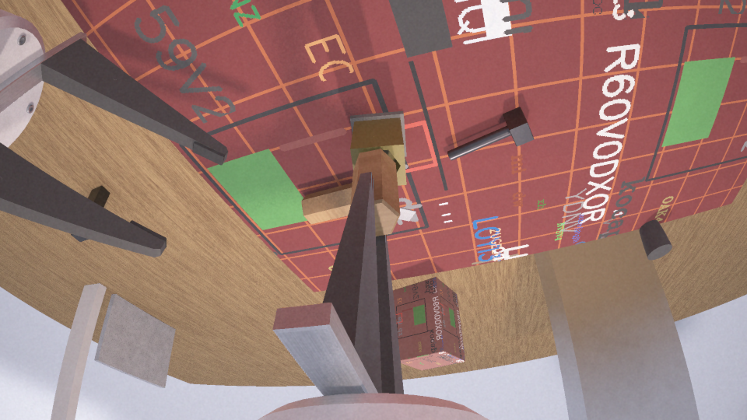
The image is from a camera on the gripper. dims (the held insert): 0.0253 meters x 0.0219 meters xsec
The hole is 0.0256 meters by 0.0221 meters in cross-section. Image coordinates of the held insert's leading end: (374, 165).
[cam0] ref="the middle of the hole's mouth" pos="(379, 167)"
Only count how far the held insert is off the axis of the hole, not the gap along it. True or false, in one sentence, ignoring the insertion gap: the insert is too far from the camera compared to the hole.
False, it is not too far from the camera.
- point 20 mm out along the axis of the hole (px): (379, 185)
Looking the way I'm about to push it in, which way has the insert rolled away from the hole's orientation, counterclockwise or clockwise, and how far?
Counterclockwise, 7°.
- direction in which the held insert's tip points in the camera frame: [0.00, -0.62, 0.79]
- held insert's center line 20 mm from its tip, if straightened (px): (373, 184)
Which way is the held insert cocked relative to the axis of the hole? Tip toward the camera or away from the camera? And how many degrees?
2° toward
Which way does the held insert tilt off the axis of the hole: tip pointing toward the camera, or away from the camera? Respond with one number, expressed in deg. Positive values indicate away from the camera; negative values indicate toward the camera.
-2
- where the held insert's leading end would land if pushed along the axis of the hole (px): (374, 164)
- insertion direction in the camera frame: [0.01, -0.59, 0.81]
